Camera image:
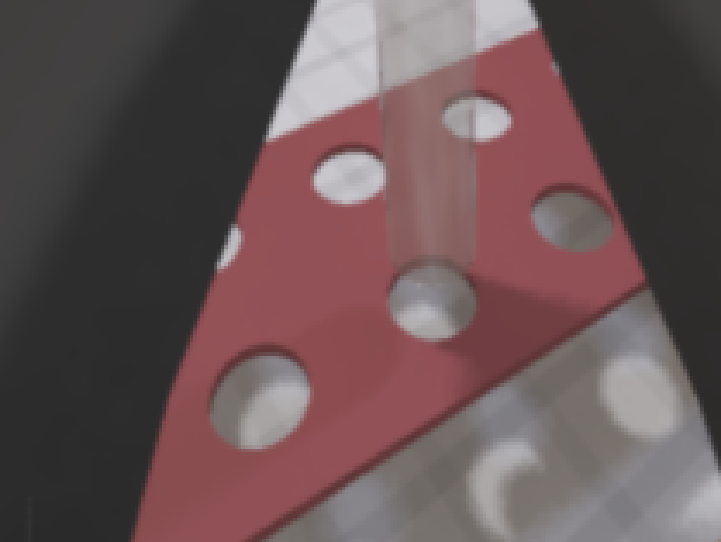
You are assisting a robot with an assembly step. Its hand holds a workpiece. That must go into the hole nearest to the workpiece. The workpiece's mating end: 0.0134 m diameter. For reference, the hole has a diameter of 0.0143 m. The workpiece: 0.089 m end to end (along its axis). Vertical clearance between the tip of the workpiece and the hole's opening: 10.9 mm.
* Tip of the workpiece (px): (432, 250)
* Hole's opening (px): (432, 295)
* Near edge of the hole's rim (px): (433, 339)
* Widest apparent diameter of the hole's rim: 90 px
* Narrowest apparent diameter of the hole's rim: 83 px
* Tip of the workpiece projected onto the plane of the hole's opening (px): (433, 301)
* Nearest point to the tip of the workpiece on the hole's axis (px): (431, 244)
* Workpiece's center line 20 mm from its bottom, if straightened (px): (430, 148)
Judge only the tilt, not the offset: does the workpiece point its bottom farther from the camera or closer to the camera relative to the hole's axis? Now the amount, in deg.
0°
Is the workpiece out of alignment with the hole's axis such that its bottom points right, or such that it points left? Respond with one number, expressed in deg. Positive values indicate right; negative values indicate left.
1
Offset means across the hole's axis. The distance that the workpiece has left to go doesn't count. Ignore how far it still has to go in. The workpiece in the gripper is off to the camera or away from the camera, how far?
To the camera, 1 mm.
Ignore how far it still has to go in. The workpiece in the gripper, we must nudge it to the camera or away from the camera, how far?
Away from the camera, 1 mm.
